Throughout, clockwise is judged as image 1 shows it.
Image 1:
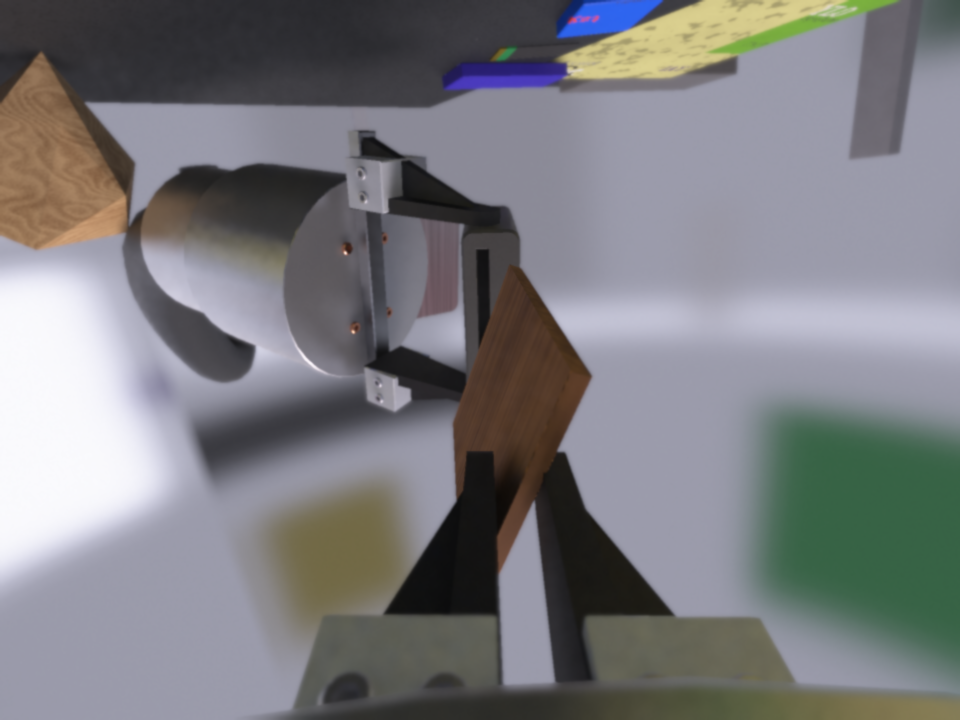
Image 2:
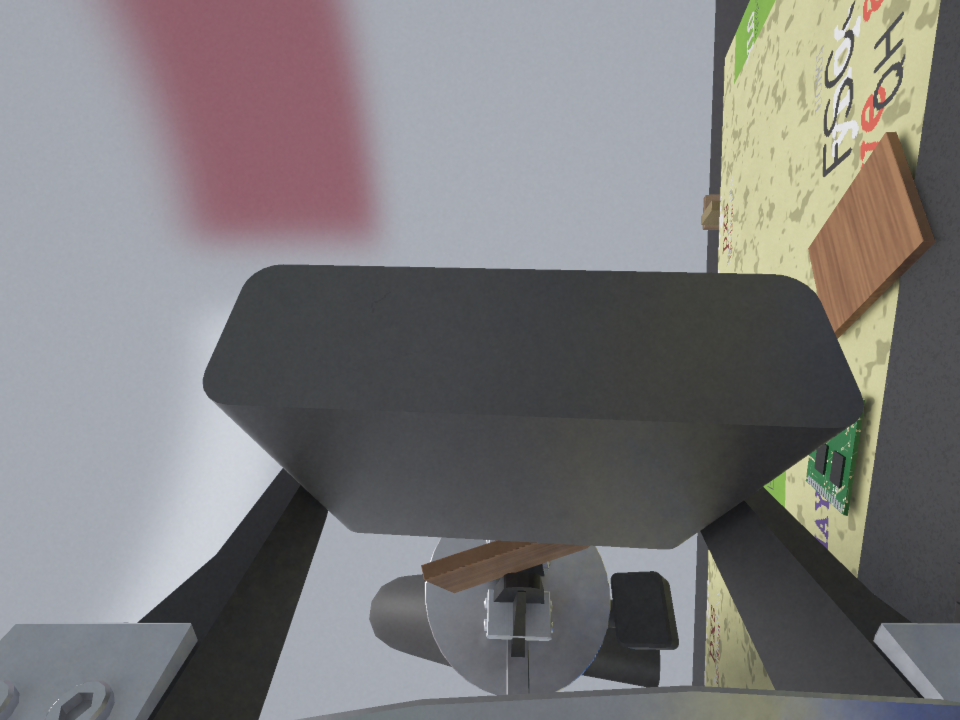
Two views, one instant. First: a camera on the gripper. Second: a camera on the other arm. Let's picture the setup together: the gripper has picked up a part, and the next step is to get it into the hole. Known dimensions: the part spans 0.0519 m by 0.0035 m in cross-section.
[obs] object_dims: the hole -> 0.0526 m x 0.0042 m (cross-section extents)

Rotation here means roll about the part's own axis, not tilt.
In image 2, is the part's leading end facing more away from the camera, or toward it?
Toward

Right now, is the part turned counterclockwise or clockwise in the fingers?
Clockwise

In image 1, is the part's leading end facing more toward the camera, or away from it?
Away
